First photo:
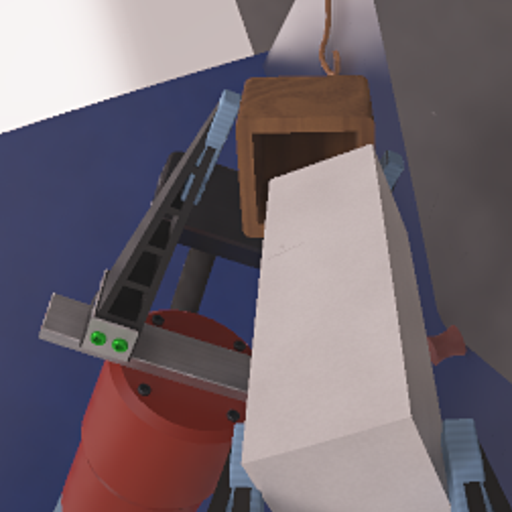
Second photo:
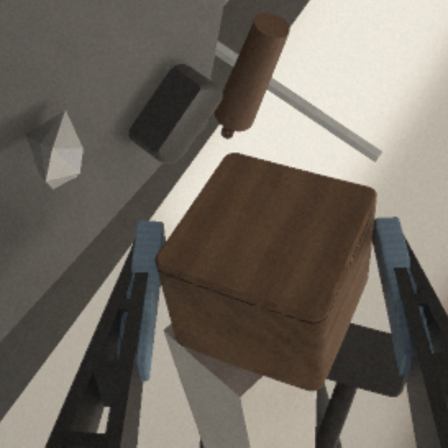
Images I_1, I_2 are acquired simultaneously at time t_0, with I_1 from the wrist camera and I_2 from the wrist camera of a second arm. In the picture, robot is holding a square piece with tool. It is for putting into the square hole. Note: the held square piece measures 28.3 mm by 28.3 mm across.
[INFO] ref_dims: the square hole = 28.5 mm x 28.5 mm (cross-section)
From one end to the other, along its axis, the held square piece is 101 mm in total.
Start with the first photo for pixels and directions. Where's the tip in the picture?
(339, 207)
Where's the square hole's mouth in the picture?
(306, 179)
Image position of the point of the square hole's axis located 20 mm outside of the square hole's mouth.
(305, 216)
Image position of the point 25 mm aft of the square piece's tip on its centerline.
(342, 256)
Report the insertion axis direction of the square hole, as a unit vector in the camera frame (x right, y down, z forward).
[0.01, -0.50, 0.87]
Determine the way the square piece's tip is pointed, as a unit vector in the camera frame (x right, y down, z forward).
[0.00, -0.47, 0.88]
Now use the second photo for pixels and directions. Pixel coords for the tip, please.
(240, 328)
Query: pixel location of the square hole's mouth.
(274, 307)
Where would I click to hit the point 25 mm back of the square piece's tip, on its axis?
(247, 371)
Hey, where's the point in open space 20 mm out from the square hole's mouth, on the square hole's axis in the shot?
(277, 348)
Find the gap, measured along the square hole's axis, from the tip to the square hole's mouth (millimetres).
11.0
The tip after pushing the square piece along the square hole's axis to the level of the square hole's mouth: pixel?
(236, 304)
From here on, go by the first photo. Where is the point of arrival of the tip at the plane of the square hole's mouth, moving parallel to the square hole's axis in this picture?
(339, 187)
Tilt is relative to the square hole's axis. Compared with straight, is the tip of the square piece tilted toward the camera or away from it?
The tip is tilted 2° away from the camera.
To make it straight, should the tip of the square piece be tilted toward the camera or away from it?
The tip should be tilted 2° toward the camera.
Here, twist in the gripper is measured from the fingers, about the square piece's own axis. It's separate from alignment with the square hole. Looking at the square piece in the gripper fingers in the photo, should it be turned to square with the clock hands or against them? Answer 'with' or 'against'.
with
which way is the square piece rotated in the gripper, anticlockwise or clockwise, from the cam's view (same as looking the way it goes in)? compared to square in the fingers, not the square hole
anticlockwise
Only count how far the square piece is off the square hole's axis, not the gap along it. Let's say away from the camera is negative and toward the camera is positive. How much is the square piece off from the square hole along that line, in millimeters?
-2.6 mm
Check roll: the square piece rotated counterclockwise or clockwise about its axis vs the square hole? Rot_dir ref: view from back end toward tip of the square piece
Counterclockwise
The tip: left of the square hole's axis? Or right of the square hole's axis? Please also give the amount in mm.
8.9 mm right
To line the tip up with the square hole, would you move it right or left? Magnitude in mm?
8.9 mm left
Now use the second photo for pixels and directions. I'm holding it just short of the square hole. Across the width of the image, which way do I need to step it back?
To the right.
